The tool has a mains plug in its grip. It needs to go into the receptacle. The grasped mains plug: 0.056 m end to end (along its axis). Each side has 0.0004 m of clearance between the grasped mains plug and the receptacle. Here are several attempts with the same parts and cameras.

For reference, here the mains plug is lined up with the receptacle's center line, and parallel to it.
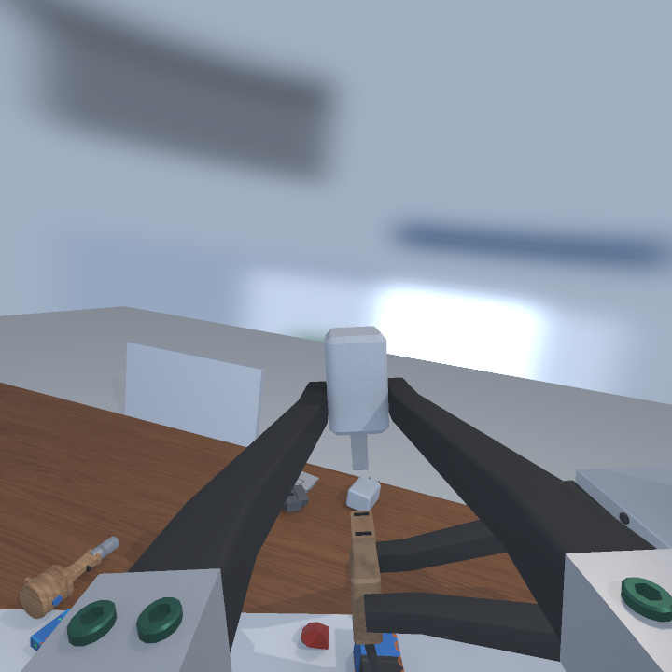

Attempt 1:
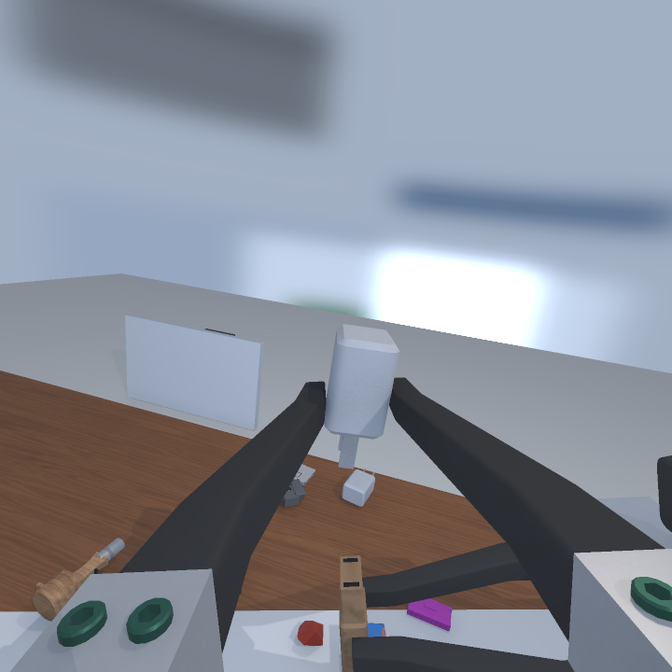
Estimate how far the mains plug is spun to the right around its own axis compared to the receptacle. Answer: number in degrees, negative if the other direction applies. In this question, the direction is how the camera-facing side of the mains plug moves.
0
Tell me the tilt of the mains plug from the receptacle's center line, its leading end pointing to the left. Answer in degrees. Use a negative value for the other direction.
11
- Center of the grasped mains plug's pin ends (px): (345, 458)
